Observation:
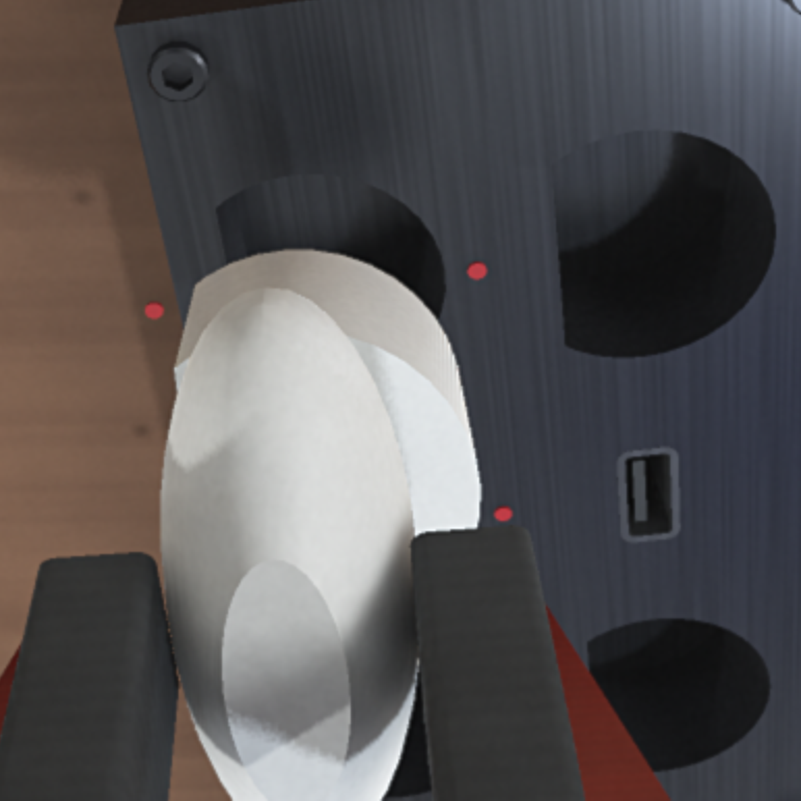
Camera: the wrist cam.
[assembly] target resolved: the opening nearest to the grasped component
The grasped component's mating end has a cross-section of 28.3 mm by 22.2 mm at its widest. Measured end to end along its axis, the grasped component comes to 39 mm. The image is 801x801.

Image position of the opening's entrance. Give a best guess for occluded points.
(311, 289)
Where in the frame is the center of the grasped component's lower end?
(301, 379)
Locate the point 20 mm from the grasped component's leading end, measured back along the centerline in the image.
(295, 507)
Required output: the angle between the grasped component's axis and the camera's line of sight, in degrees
27.8
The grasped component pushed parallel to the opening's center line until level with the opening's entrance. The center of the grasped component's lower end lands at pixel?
(300, 235)
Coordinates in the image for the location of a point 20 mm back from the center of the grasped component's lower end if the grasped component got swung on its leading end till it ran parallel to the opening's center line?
(302, 552)
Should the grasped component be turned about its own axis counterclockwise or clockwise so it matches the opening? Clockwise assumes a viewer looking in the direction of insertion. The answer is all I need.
counterclockwise
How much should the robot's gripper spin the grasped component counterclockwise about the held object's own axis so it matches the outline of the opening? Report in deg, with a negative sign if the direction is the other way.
3.2
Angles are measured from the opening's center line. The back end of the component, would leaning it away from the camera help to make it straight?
Yes
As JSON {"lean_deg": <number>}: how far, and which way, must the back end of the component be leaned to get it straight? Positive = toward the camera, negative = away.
{"lean_deg": -12.1}
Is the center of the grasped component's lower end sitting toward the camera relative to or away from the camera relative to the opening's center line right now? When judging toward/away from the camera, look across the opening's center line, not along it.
toward
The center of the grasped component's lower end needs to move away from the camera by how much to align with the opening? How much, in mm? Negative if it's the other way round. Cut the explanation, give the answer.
7
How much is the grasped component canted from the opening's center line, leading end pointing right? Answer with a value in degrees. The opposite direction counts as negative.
1.4
